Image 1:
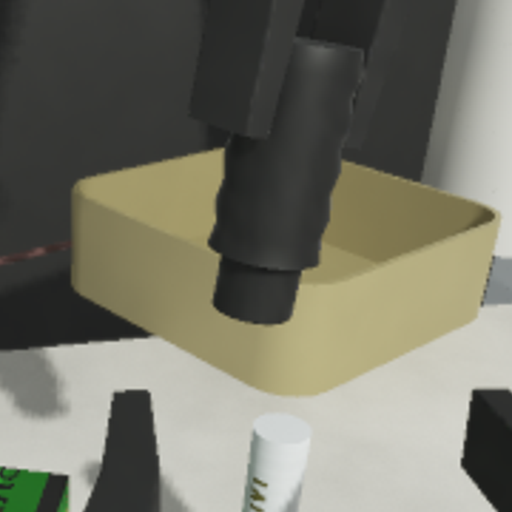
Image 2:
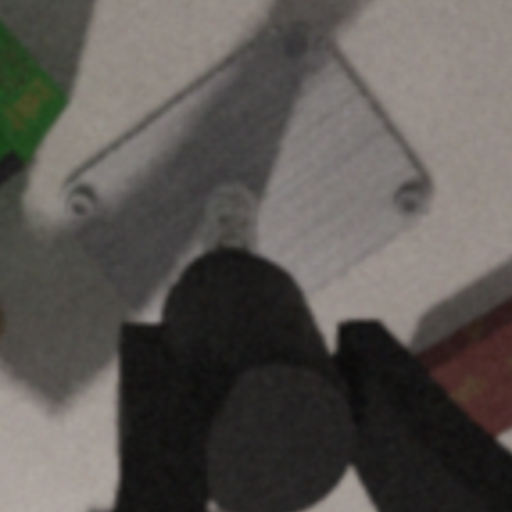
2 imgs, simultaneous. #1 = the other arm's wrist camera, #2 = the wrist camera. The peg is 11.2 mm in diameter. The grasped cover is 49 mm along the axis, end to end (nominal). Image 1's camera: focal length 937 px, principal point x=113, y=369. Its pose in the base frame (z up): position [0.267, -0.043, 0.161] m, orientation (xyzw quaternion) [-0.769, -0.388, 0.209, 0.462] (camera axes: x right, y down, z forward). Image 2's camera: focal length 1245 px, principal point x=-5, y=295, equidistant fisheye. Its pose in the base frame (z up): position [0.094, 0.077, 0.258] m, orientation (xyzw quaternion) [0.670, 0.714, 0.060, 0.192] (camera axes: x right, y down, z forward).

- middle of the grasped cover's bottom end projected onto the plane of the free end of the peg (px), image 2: x=228, y=251
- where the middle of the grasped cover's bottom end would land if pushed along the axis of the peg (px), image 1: x=240, y=405

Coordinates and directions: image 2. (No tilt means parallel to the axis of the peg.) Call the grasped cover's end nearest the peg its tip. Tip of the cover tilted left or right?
Left

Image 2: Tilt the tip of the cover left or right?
Right
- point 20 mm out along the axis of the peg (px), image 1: x=295, y=336
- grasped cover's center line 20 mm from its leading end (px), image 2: x=241, y=347
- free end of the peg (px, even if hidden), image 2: x=226, y=314

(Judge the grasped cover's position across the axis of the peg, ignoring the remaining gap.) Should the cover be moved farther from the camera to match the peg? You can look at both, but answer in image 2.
Yes

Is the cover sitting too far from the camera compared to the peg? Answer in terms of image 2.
No
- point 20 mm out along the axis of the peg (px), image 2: x=223, y=361
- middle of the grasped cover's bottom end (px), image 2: x=225, y=295
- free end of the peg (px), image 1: x=282, y=428
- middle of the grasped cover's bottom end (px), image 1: x=251, y=310

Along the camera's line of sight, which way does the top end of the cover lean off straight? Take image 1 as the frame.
Away from the camera

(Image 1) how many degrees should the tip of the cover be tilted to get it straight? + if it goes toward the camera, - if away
-6°

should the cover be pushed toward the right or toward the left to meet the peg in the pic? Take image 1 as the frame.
toward the right

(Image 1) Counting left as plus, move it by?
-9 mm
